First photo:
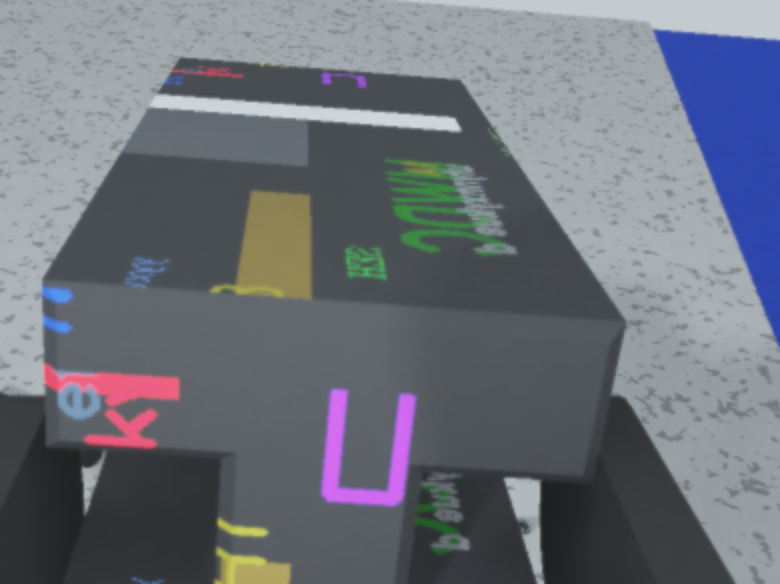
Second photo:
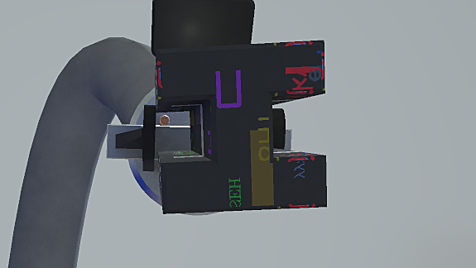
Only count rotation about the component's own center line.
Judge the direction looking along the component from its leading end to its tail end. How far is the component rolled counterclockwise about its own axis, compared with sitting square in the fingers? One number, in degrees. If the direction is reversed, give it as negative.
4
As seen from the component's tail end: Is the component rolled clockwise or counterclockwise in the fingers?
Clockwise
